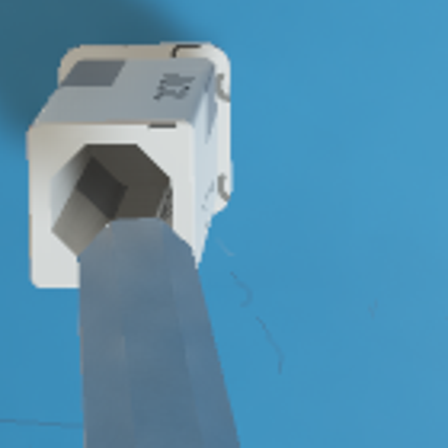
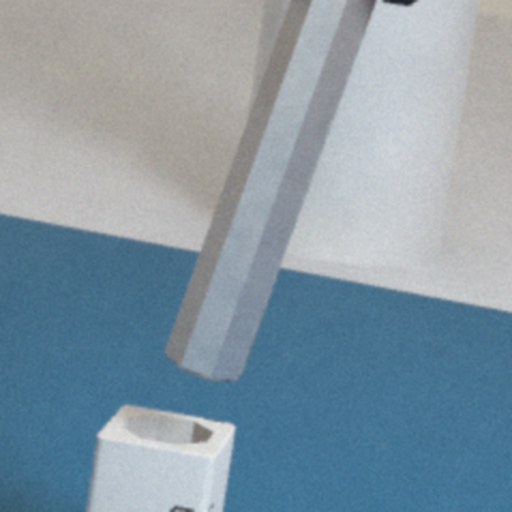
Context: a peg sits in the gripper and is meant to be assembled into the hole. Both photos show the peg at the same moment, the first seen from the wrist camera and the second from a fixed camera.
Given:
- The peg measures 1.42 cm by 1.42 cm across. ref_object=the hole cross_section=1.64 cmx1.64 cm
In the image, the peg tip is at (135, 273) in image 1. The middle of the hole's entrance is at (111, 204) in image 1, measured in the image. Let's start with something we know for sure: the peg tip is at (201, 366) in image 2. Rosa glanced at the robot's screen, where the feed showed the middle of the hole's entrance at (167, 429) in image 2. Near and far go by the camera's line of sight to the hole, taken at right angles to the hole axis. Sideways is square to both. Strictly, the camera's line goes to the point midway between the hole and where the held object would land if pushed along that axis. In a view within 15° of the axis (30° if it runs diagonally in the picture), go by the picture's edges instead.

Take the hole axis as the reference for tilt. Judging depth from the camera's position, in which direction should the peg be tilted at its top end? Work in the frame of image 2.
Away from the camera's position
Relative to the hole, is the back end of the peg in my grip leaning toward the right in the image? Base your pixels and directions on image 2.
Yes
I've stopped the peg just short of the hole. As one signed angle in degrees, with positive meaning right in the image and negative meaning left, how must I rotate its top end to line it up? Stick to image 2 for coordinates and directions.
-11.0°
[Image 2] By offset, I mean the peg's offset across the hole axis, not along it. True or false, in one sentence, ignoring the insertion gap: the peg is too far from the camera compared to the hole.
False, it is not too far from the camera.
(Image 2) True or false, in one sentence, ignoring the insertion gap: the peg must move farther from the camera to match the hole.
True, it must move farther from the camera.
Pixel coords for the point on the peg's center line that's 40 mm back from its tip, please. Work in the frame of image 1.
(156, 424)
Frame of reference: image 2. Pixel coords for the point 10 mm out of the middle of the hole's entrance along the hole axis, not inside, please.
(175, 377)
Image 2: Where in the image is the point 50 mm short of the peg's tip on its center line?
(292, 114)
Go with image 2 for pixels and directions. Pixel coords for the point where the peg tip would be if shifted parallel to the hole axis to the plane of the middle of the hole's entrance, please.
(190, 440)
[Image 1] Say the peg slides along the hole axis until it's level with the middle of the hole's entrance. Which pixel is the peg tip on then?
(149, 232)
